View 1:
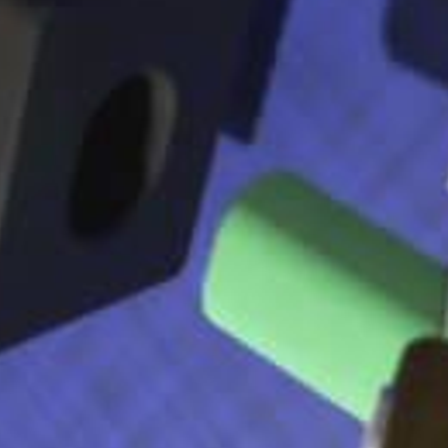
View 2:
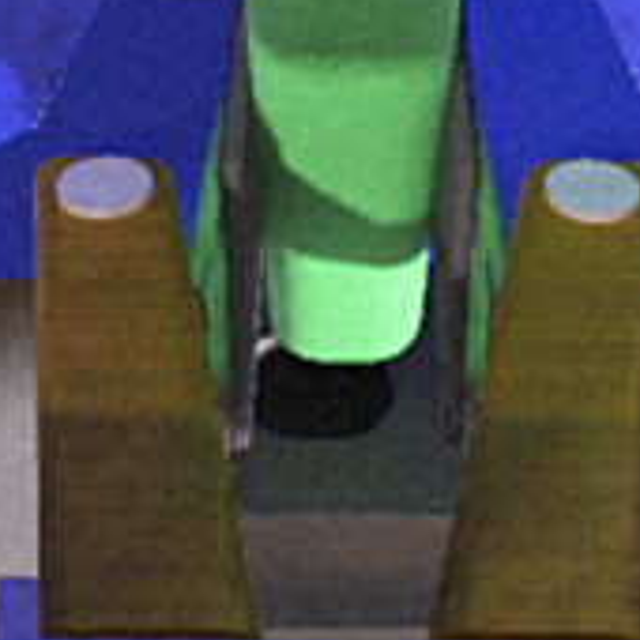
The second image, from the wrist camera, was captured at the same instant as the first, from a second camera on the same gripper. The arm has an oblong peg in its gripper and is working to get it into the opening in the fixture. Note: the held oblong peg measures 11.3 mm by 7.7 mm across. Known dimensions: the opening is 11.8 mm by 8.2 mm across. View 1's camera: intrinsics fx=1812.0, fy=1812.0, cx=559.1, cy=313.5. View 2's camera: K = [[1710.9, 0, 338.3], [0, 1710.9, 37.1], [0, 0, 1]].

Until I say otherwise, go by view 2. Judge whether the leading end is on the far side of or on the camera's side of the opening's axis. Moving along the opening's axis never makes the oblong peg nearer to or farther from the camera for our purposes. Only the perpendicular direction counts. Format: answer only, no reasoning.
Far side

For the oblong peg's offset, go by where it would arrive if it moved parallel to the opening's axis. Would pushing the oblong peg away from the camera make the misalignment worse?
Yes

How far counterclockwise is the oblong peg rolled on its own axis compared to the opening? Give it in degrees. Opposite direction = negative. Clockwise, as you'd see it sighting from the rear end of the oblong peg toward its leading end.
0

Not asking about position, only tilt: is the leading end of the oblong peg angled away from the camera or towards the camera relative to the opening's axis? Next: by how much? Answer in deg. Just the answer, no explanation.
2 degrees away

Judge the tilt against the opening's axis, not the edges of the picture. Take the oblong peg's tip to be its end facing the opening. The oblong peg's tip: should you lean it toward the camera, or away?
toward

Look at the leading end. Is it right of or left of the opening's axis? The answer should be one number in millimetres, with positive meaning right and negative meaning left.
2.1

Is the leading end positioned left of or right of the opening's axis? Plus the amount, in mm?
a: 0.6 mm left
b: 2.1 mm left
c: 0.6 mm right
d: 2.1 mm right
d
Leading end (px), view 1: (242, 240)
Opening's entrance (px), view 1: (122, 158)
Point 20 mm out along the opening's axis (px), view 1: (373, 308)
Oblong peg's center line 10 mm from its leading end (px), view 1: (364, 317)
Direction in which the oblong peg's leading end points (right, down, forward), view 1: [-0.81, -0.49, 0.32]
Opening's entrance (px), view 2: (318, 384)
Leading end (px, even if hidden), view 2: (344, 314)
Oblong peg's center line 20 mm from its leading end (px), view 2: (347, 202)
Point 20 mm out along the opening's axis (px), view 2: (315, 278)
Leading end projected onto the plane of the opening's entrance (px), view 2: (344, 358)
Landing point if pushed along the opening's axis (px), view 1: (138, 178)
